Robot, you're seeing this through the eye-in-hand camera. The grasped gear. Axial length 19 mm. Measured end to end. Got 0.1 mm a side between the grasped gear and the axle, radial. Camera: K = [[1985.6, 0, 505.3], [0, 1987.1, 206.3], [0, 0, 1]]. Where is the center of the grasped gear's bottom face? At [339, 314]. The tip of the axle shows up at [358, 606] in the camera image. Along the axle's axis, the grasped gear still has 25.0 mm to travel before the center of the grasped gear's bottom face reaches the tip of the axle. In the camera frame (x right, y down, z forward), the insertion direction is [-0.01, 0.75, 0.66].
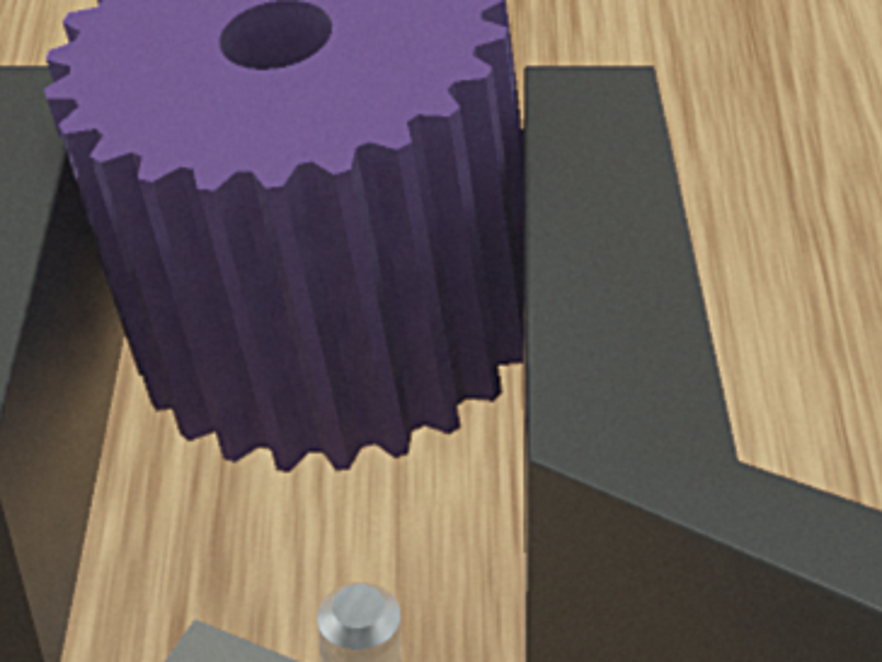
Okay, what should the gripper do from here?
Tilt the grasped gear's tail end 7° right, pivoting on its lower end. Move the grasped gear 0.6 mm toward the camera. Then push it straight on.
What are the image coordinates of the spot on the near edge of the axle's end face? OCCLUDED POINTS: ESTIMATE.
[359, 627]
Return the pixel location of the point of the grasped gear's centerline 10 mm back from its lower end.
[307, 176]
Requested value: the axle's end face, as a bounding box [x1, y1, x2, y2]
[331, 584, 384, 627]
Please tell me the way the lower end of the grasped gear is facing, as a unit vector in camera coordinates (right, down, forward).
[0.10, 0.74, 0.67]
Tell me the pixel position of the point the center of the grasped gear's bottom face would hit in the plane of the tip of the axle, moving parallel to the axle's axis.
[356, 598]
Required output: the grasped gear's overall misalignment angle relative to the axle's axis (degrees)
7
